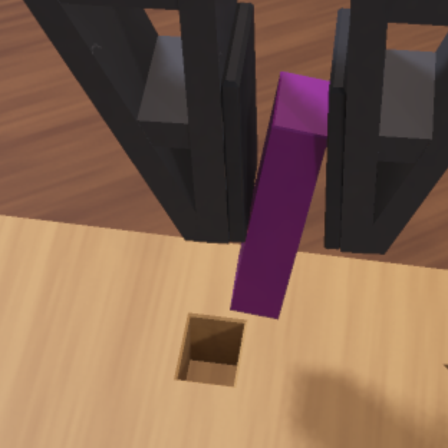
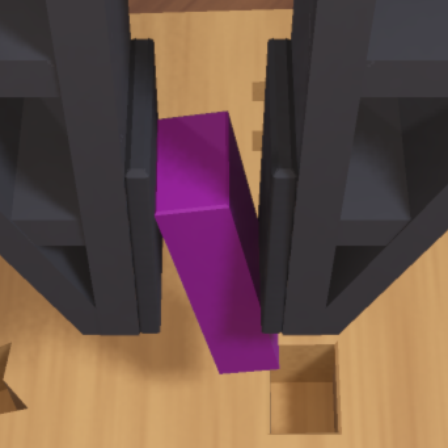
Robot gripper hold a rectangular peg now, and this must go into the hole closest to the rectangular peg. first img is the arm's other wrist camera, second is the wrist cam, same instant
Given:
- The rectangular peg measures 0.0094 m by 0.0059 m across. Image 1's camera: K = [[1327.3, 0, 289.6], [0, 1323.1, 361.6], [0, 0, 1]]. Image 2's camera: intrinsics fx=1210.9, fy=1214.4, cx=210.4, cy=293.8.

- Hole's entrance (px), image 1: [211, 349]
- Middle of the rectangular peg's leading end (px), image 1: [257, 287]
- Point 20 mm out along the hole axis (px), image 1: [213, 241]
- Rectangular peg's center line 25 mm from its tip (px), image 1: [297, 132]
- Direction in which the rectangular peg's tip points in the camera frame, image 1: [-0.19, 0.62, 0.76]
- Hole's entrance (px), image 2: [303, 386]
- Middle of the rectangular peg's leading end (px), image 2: [248, 330]
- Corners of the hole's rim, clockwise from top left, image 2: [269, 343], [334, 342], [338, 431], [270, 432]
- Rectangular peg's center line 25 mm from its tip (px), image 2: [201, 189]
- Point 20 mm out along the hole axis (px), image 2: [304, 290]
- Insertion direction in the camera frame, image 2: [0.06, 0.52, 0.85]
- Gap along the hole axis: 12.8 mm
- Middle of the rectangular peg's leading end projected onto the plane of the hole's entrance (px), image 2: [252, 388]
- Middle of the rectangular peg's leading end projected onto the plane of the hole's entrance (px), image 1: [253, 353]
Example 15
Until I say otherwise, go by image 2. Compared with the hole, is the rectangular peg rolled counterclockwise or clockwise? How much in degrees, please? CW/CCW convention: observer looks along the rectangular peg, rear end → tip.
Counterclockwise, 1°
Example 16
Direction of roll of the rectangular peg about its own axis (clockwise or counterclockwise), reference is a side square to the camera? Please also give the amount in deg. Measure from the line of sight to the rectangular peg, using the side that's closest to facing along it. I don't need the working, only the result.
Clockwise, 15°
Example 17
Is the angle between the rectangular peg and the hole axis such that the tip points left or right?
Right
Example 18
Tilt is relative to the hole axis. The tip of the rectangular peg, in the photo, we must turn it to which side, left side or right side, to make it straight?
left
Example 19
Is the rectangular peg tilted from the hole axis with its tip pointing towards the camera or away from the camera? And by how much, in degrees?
Away, 2°
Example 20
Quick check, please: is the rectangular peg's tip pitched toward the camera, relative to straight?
No
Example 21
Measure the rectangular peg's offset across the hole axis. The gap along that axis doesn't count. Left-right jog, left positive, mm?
-5.5 mm
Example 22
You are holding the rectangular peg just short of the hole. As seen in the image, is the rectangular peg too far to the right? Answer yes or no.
No
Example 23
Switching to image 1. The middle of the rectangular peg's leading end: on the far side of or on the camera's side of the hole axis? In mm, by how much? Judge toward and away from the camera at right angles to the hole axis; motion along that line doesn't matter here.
Camera's side, 0.5 mm
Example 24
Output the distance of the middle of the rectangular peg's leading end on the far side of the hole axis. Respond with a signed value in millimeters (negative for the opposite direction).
-0.5
